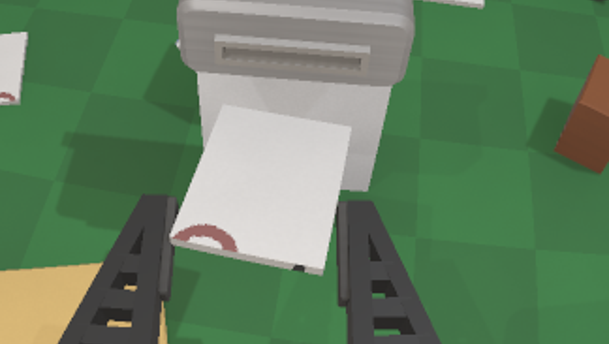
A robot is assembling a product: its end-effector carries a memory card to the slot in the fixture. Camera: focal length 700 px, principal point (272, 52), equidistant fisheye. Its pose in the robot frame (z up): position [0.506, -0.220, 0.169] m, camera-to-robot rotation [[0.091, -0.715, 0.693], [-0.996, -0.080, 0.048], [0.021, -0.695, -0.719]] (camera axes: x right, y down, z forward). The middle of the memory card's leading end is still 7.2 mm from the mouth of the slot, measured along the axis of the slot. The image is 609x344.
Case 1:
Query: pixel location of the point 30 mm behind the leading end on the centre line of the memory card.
(248, 247)
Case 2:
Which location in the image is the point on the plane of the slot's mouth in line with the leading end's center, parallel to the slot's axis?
(289, 89)
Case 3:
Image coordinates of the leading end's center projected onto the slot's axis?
(288, 88)
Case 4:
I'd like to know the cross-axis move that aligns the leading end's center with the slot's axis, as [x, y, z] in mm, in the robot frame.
[0.0, 0.0, 8.4]
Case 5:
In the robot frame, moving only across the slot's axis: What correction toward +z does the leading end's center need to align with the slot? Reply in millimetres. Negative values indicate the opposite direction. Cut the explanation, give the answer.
8
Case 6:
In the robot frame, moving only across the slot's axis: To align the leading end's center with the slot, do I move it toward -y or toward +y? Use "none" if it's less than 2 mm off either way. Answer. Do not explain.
none
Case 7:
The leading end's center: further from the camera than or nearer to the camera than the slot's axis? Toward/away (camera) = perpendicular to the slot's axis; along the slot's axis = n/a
Further
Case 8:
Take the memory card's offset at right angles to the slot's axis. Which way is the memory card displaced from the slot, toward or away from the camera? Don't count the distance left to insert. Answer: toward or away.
away
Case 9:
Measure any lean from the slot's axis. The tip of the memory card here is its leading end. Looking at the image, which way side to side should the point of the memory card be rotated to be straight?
Left
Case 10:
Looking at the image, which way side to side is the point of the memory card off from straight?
Right
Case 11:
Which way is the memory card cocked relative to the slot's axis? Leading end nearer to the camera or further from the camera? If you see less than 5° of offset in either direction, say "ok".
Further
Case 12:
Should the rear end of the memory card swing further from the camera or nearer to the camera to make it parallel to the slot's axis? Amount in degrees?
Further, 9°
